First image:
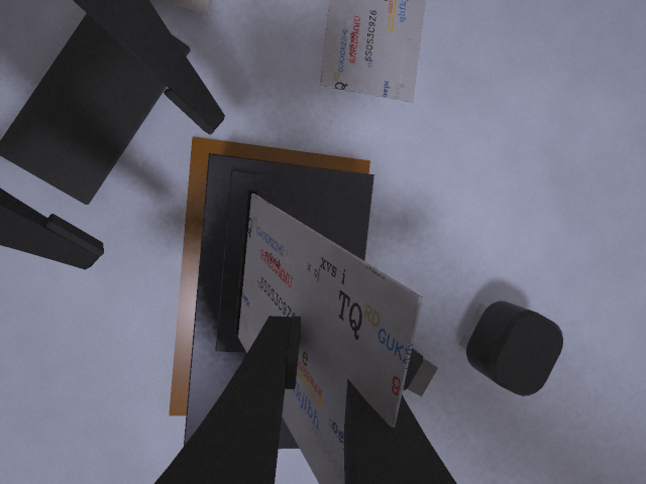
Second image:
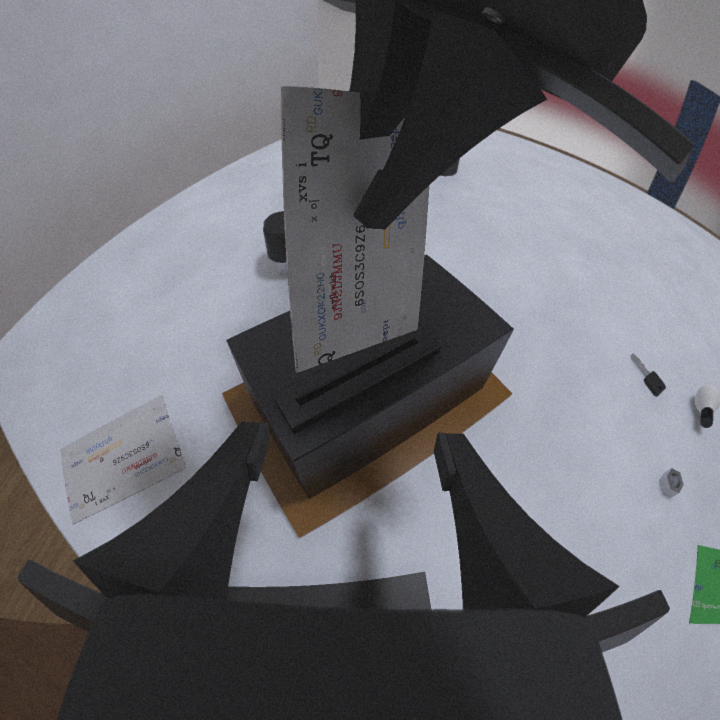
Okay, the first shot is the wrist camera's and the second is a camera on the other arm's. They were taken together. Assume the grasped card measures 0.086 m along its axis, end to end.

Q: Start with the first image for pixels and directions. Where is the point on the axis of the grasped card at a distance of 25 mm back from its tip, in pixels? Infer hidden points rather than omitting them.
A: (269, 297)

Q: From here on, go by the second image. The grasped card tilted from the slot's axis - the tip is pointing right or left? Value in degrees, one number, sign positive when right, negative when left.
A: +1.4

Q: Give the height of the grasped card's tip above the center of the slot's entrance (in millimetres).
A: 12.4 mm

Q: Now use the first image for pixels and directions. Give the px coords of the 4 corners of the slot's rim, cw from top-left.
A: (248, 190), (256, 191), (242, 334), (235, 334)

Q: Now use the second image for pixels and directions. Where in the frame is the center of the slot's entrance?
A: (361, 368)

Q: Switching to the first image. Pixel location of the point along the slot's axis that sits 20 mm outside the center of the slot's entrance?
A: (245, 271)

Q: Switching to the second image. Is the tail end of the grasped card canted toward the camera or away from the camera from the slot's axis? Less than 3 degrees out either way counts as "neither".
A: away

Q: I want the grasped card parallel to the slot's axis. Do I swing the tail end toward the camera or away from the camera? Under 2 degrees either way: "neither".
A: toward

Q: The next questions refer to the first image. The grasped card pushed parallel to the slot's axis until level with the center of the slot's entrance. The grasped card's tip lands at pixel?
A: (245, 263)

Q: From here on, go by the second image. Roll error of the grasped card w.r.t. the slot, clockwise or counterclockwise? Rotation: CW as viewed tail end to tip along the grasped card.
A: counterclockwise

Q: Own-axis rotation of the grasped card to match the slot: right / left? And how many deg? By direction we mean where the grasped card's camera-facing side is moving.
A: left, 1.9 degrees

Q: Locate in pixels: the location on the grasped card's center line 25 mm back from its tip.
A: (364, 283)

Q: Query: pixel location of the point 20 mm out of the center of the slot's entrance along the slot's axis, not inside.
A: (363, 335)

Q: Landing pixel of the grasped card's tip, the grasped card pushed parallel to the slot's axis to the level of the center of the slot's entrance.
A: (361, 368)

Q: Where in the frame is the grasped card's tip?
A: (362, 348)

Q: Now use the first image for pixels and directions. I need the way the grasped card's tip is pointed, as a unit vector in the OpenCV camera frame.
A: [-0.46, -0.29, 0.84]

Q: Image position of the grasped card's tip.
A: (245, 268)

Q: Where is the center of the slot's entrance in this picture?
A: (245, 263)
